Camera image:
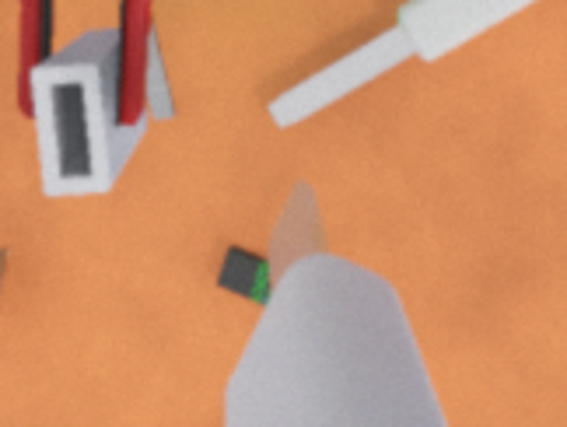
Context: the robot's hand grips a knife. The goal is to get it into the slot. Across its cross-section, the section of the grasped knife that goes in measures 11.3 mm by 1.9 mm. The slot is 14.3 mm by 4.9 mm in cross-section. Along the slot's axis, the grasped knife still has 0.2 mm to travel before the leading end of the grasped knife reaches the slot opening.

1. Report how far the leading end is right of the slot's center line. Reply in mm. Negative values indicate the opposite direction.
+32.5
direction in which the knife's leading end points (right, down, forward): [0.00, -0.21, 0.98]
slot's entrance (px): (71, 130)

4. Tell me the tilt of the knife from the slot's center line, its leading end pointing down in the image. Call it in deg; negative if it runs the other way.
-1

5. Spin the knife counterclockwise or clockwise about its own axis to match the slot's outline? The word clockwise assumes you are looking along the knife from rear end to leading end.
counterclockwise

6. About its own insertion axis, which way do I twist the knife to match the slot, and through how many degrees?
Counterclockwise, through 31 degrees.

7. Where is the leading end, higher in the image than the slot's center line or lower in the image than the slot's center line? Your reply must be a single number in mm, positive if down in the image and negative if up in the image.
+11.1

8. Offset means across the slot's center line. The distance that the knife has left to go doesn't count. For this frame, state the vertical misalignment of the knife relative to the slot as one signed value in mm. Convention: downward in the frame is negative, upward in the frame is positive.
-11.1 mm

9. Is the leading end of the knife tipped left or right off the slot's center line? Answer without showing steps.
left

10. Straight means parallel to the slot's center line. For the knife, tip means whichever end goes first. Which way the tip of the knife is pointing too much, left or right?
It points too much to the left.
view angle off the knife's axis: 15°
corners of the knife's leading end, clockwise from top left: (298, 178), (304, 181), (278, 232), (272, 230)
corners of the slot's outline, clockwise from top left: (49, 84), (82, 82), (92, 176), (59, 178)
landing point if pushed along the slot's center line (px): (288, 205)
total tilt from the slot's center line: 3°
